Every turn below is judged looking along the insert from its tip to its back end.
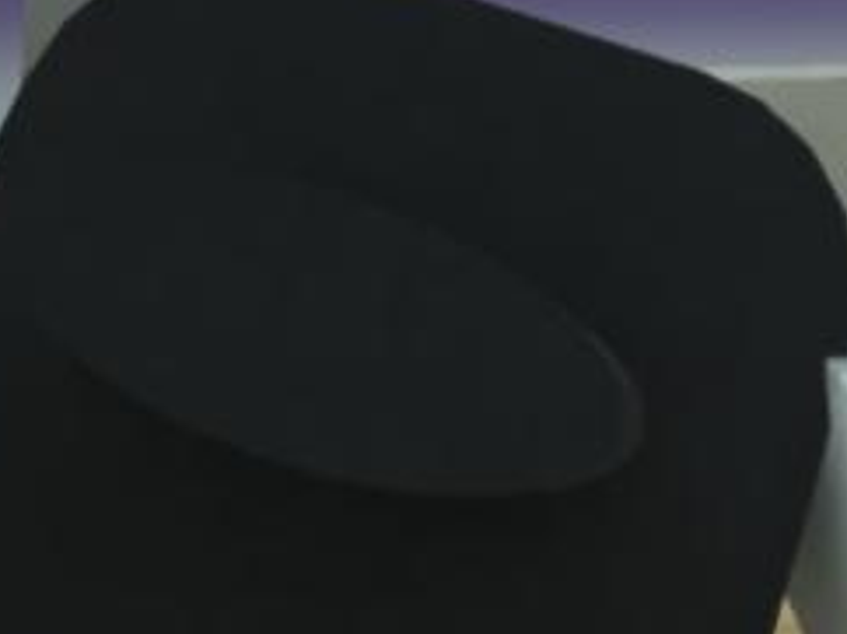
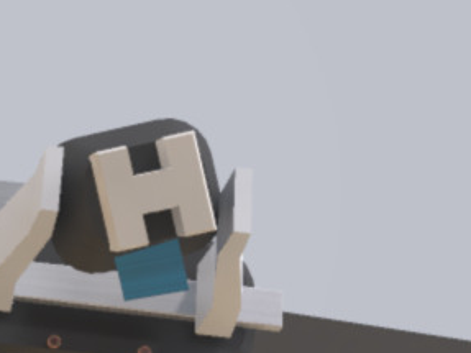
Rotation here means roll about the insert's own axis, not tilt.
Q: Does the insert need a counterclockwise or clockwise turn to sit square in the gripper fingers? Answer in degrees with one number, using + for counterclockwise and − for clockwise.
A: -19

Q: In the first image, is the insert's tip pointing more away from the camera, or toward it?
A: away

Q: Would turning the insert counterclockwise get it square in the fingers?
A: no
